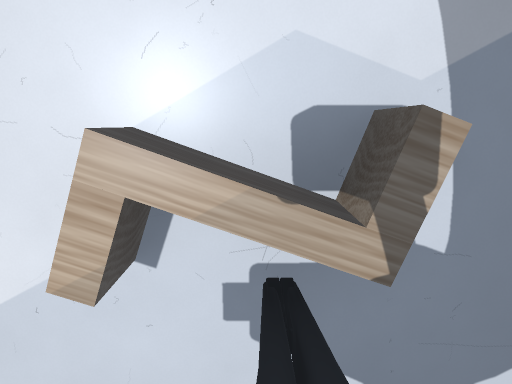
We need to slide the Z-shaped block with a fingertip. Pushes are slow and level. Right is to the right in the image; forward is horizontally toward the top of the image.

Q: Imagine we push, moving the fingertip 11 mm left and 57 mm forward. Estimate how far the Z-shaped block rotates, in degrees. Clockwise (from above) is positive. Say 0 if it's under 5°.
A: -29
